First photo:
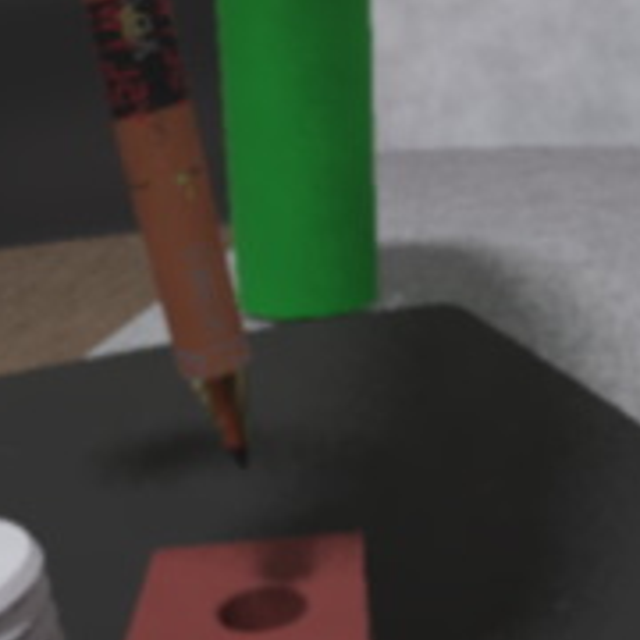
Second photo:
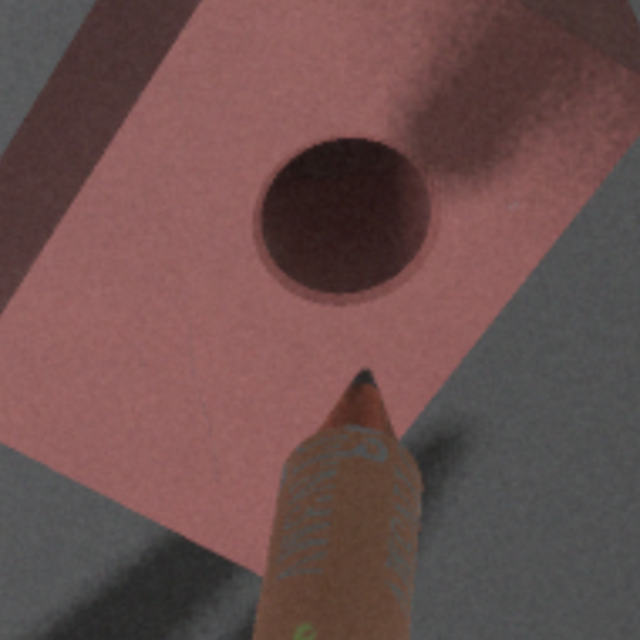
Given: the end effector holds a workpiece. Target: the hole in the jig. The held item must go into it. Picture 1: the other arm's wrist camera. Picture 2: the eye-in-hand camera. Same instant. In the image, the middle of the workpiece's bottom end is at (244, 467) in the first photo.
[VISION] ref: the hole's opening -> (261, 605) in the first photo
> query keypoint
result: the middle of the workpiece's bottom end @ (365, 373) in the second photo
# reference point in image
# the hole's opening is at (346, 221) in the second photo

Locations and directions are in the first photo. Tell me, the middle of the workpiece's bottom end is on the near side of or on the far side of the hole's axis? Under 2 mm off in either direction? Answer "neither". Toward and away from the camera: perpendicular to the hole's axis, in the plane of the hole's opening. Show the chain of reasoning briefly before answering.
The first photo: leading end at (244, 467), hole at (261, 605)
The second photo: leading end at (365, 373), hole at (346, 221)
Let g be the gap along the axis, d the offset away from the first photo's camera, and s the offset to the right in the first photo
s ≈ 0.4 mm
In the first photo it looks 20.8 mm out along the axis: 0.87 g + 0.5 d = 20.8
In the second photo it looks 12.0 mm out along the axis: 0.44 g - 0.74 d + 0.51 s = 12.0
Solving: g = 24.6 mm, d = -1.3 mm
Final answer: neither

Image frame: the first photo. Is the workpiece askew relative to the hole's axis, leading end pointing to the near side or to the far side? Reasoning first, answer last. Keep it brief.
If it were straight, the workpiece would be seen about 68° from end-on
It's seen about 65° from end-on
Its rear end leans 68 - 65 = 3° to the near side, so its leading end points to the far side
Final answer: far side

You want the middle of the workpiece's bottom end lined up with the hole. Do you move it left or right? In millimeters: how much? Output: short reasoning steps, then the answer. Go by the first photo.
Leading end at (244, 467), hole at (261, 605)
Gap along the axis ≈ 24.7 mm
Pushed straight in, it lands at (264, 608)
Its miss has a component of 2.3 px right
Scale that way ≈ 6.15 px/mm
Offset = 2.3 / 6.15 = 0.4 mm
Final answer: 0.4 mm left

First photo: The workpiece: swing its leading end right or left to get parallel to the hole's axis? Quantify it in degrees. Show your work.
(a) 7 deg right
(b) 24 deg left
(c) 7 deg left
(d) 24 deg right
Leading end at (244, 467)
50 mm back along its center line: (159, 142)
If it were straight, that would be at (205, 131)
The difference has a component of 47.1 px left
At about 7.46 px/mm, that's 47.1 / 7.46 = 6.3 mm
Its rear end leans asin(6.3 / 50) = 7° that way, so its leading end points right
Final answer: c

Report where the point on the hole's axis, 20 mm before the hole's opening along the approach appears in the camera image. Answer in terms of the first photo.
(245, 493)

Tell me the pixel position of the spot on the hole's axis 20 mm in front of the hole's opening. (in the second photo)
(363, 331)

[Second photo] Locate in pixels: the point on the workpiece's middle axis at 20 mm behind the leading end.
(347, 508)

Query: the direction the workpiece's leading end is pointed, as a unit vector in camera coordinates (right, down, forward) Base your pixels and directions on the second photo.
[0.18, -0.62, 0.77]

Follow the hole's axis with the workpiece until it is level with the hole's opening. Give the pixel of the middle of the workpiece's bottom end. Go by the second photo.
(343, 234)

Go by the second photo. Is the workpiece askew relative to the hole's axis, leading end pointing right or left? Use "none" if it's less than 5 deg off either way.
right

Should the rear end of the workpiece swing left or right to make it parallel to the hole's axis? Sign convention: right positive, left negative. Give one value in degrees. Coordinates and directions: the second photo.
8
